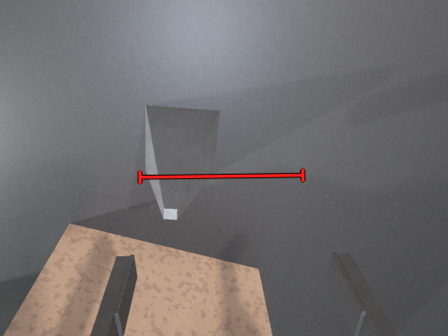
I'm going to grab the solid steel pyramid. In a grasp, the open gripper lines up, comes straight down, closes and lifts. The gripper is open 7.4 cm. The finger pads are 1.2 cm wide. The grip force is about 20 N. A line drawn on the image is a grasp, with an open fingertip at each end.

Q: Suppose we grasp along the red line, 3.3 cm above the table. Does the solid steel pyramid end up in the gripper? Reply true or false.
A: true
